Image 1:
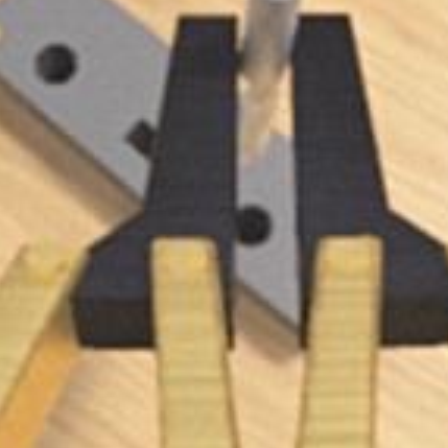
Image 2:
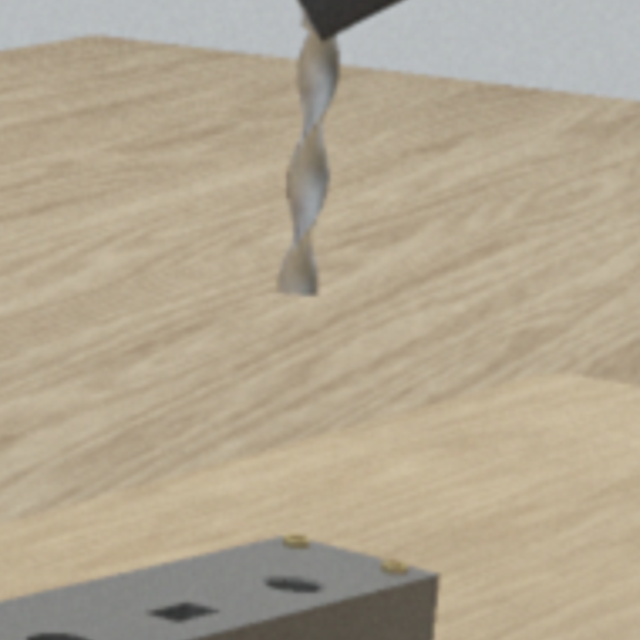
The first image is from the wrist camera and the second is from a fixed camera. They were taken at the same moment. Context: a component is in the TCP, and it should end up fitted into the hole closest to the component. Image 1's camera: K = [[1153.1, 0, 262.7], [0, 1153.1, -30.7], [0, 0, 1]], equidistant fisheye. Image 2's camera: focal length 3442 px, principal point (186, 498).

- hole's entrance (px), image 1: (250, 225)
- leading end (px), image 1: (248, 146)
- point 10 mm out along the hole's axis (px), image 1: (250, 215)
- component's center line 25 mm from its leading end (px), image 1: (256, 102)
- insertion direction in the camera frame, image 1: [0.00, 0.43, 0.90]
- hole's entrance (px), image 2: (294, 584)
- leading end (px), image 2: (296, 294)
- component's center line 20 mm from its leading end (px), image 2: (309, 166)
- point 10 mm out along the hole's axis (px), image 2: (300, 523)
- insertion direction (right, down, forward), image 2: [-0.09, 0.97, 0.23]
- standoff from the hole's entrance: 46.7 mm
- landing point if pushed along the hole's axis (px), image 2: (269, 581)
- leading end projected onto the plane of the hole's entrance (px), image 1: (251, 207)

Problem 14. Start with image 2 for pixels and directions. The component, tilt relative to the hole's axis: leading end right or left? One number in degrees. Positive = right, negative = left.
0

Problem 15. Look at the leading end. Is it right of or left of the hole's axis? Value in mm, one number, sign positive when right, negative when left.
-4.0

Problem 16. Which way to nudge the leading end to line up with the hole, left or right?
right

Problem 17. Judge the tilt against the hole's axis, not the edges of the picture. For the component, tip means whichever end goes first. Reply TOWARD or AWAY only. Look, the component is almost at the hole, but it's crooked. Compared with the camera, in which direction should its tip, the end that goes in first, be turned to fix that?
AWAY

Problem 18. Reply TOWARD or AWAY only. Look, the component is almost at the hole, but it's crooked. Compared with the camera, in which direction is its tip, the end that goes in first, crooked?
TOWARD
